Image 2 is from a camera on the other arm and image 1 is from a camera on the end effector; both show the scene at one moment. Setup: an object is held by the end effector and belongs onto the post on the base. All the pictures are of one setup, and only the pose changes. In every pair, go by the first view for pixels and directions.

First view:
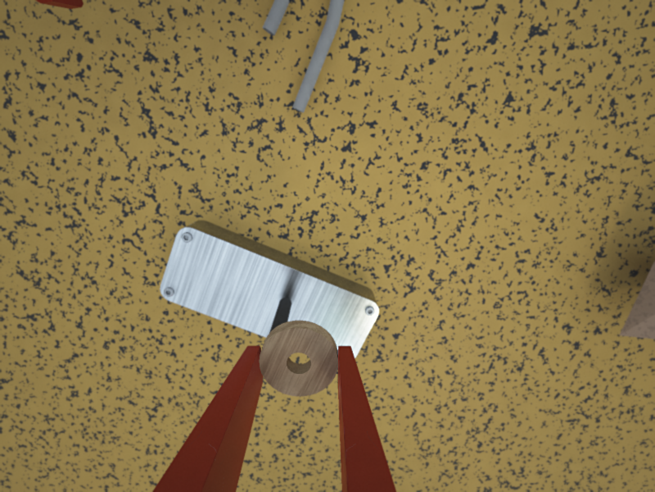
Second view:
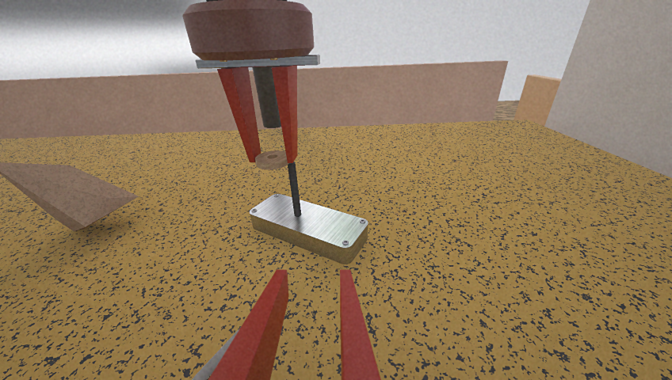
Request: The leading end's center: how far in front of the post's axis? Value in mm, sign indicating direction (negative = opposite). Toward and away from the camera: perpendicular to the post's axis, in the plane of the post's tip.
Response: +10.5

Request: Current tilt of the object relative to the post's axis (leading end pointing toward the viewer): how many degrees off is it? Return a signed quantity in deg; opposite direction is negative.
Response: 0

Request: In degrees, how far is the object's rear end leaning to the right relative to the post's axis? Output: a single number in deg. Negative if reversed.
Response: 0

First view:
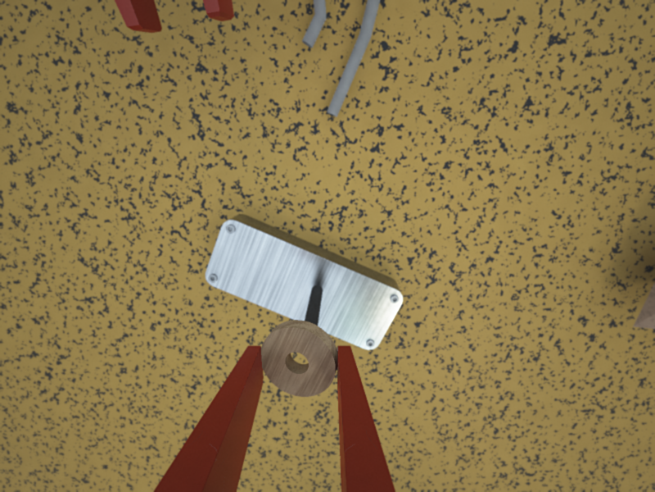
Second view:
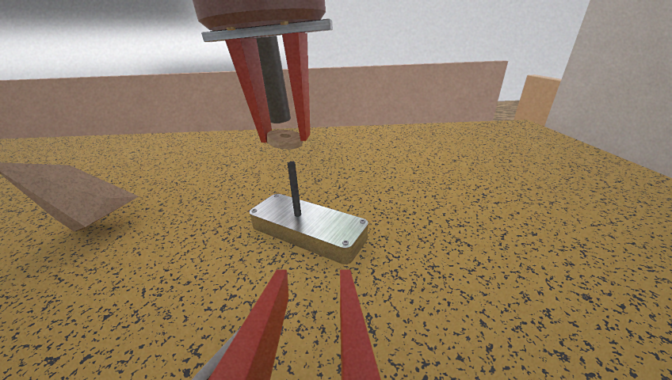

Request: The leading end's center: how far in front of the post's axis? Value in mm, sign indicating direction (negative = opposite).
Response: +8.2

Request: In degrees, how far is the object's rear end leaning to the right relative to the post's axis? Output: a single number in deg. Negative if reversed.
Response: -10

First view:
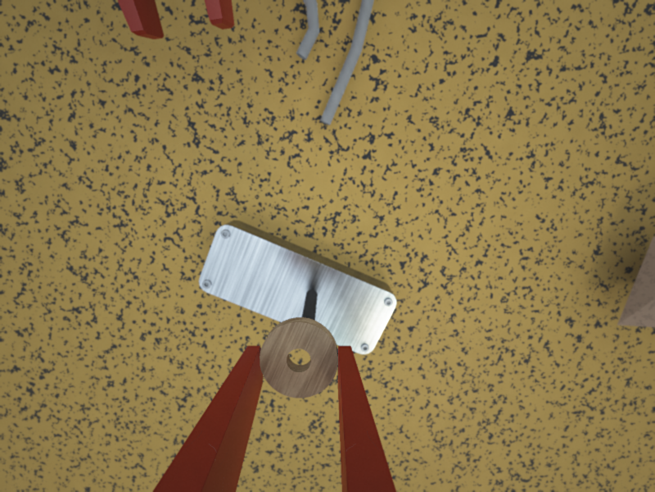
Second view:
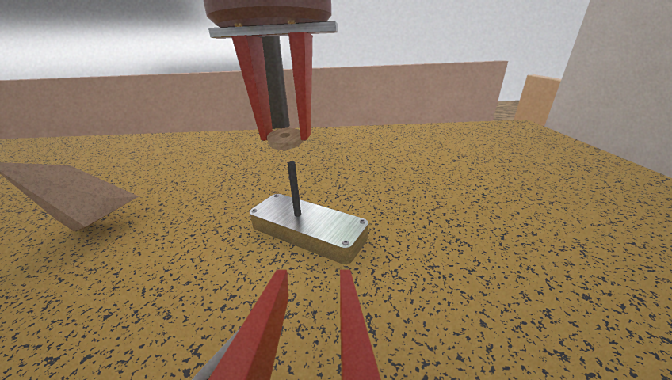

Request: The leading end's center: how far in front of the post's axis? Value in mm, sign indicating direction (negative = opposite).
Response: +6.8

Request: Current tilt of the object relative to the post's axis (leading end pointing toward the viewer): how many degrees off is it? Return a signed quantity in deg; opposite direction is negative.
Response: -7

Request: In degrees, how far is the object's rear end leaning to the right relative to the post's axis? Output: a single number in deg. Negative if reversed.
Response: -2

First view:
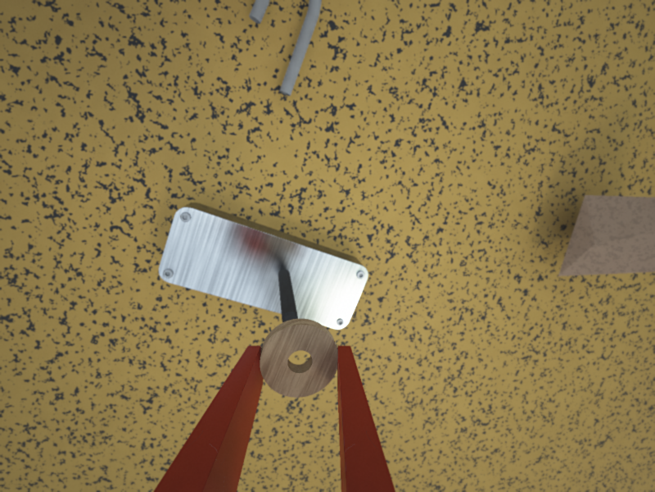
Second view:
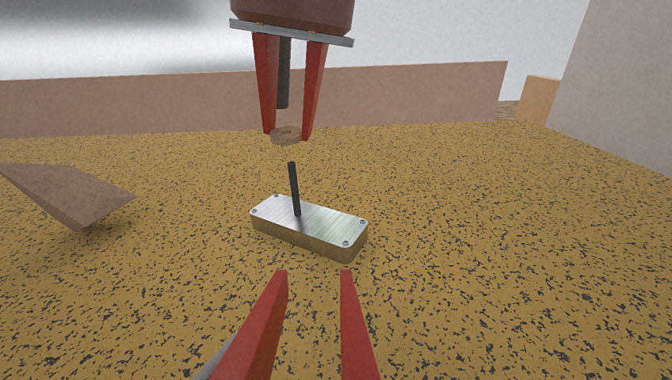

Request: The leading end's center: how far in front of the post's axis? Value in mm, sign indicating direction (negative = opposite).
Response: -3.2

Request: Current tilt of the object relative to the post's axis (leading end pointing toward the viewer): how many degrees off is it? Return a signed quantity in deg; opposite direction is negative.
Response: -5

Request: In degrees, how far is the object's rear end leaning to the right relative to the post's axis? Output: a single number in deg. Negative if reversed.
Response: -1
